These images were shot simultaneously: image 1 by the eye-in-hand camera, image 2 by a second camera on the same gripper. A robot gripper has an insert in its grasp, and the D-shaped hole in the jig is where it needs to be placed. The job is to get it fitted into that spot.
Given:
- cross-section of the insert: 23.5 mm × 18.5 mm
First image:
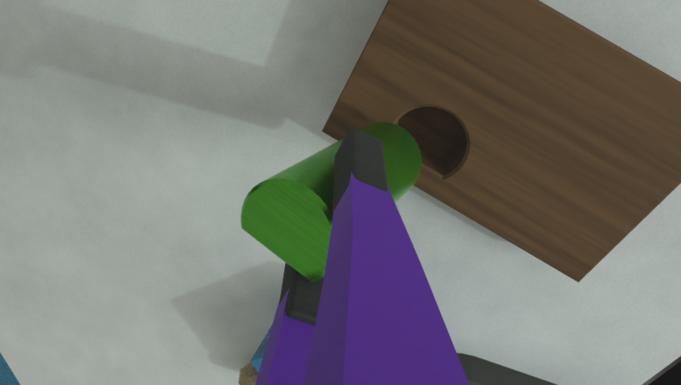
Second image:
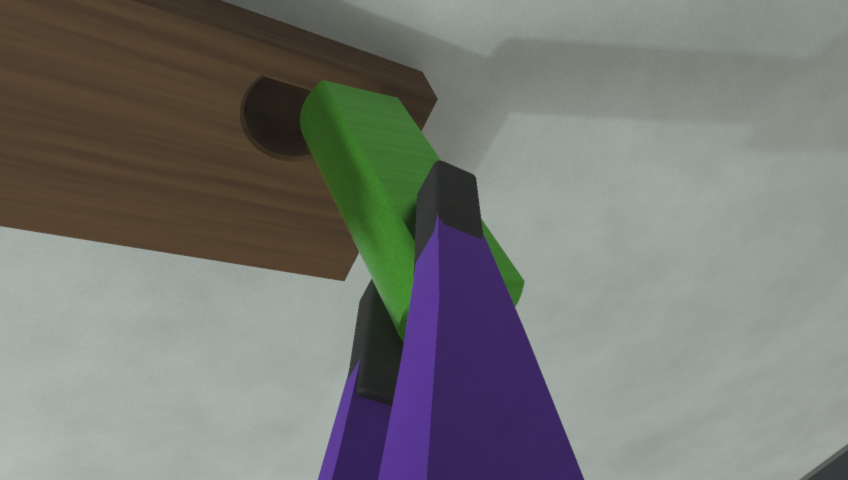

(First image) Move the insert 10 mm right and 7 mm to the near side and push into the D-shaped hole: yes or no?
No. Swing the insert's rear end 10° right and 2° to the far side, pivoting on its leading end. Then make that move, and push it straight in.
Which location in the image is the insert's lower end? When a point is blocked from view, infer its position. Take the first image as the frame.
(385, 159)
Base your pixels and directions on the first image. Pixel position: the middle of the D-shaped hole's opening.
(427, 144)
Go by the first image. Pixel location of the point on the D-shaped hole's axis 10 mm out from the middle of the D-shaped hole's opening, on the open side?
(423, 155)
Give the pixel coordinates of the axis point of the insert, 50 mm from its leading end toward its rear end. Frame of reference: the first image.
(309, 216)
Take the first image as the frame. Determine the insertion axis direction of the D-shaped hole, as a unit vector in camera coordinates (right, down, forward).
[0.27, -0.43, 0.86]
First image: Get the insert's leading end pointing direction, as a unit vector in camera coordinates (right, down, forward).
[0.42, -0.31, 0.85]
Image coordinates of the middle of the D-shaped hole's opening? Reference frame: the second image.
(296, 116)
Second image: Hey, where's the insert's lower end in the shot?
(349, 112)
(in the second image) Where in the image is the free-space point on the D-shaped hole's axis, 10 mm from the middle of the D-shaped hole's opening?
(300, 138)
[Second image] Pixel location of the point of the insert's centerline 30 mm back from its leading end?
(398, 196)
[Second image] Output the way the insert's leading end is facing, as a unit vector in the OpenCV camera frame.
[-0.40, -0.68, 0.62]
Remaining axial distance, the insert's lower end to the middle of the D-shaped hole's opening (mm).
7 mm
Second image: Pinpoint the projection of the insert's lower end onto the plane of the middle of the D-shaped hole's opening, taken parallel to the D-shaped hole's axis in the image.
(344, 97)
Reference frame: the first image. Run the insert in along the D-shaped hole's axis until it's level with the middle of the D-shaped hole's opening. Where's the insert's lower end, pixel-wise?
(390, 150)
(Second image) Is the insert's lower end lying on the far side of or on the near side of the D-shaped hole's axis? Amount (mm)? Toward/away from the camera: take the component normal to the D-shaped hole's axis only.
near side, 2 mm
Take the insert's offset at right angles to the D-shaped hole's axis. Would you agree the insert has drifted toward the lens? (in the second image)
Yes
